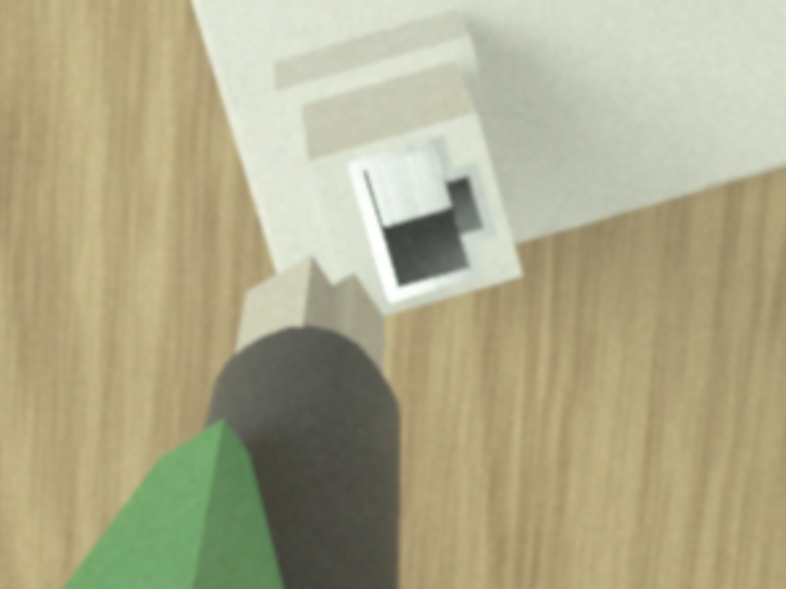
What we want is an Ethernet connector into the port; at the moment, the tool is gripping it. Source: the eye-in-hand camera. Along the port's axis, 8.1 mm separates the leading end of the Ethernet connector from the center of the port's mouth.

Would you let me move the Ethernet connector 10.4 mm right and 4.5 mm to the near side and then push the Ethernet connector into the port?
No. Swing the Ethernet connector's back end 6° right, pivoting on its tip. Twist it 17° clockwise, as seen from its back end. Then make that move, and slide it straight in.
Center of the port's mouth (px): (416, 219)
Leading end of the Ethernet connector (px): (316, 325)
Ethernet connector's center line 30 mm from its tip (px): (293, 517)
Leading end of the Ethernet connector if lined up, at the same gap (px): (425, 254)
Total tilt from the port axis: 6°
